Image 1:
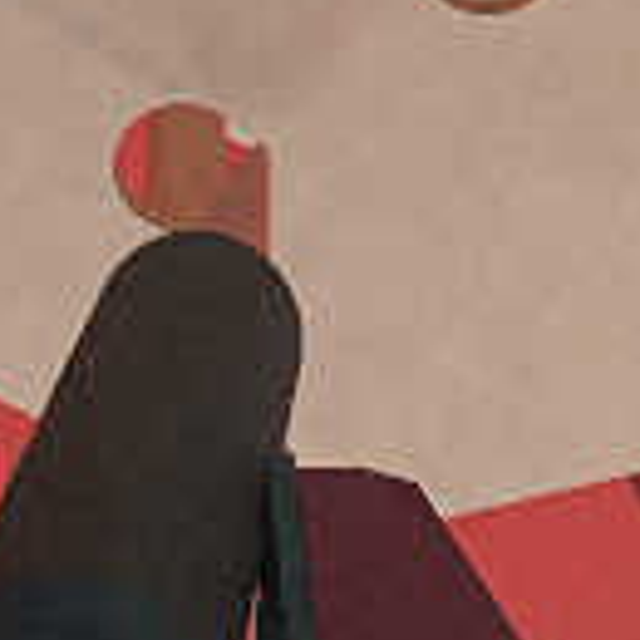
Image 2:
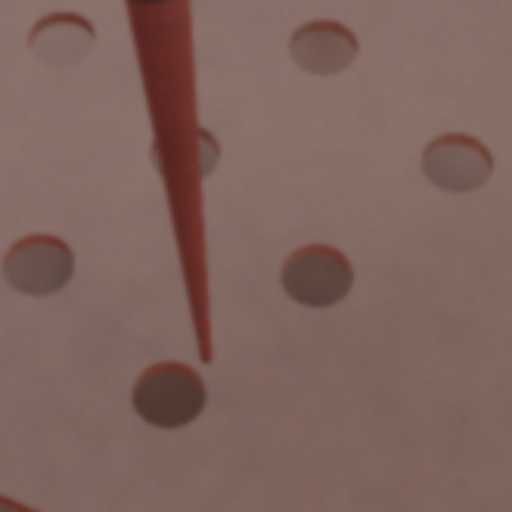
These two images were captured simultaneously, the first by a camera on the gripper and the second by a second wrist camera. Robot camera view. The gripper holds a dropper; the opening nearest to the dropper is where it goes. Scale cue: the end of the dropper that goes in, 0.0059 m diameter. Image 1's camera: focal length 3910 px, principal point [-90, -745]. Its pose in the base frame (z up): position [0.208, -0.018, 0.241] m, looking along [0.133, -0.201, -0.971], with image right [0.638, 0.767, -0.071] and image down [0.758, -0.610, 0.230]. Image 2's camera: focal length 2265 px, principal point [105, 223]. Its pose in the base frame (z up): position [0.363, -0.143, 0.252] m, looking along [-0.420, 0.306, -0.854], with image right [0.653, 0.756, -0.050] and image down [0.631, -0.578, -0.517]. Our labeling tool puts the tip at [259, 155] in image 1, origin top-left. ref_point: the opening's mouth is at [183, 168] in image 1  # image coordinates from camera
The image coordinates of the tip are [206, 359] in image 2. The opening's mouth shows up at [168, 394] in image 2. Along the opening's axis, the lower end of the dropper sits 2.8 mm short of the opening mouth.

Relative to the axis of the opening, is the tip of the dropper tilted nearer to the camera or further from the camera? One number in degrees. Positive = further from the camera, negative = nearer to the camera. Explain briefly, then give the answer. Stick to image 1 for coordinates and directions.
If it were straight, the dropper would be seen about 26° from end-on
It's seen about 9° from end-on
Its rear end leans 26 - 9 = 17° nearer to the camera, so its tip points further from the camera
Answer: 17
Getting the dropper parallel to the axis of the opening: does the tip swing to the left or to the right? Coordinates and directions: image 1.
left
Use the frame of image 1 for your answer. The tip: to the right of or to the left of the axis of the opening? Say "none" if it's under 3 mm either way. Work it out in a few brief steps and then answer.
Tip at [259, 155], opening at [183, 168]
Gap along the axis ≈ 2.8 mm
Pushed straight in, it lands at [258, 131]
Its miss has a component of 75.3 px to the right
Scale that way ≈ 18.85 px/mm
Offset = 75.3 / 18.85 = 4.0 mm
Answer: right
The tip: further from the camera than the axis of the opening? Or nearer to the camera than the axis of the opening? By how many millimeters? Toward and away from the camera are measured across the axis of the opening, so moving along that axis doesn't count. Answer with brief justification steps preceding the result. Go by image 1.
Image 1: tip at [259, 155], opening at [183, 168]
Image 2: tip at [206, 359], opening at [168, 394]
Let g be the gap along the axis, d the offset away from image 1's camera, and s the offset to the right in image 1
s ≈ 4.0 mm
In image 1 it looks -0.8 mm out along the axis: 0.44 g + 0.9 d - 0.02 s = -0.8
In image 2 it looks 3.2 mm out along the axis: 0.45 g - 0.89 d + 0.01 s = 3.2
Solving: g = 2.8 mm, d = -2.2 mm
Answer: nearer, 2.2 mm
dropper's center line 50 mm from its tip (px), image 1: [193, 349]
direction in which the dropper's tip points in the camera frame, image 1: [0.14, 0.07, 0.99]
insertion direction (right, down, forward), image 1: [0.07, -0.23, 0.97]
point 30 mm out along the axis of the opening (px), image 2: [160, 241]
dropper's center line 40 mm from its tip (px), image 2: [163, 39]
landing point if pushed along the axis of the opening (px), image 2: [207, 372]
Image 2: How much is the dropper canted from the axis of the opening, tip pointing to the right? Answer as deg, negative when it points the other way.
4
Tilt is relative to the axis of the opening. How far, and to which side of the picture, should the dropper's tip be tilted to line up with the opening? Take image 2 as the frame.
4° to the left
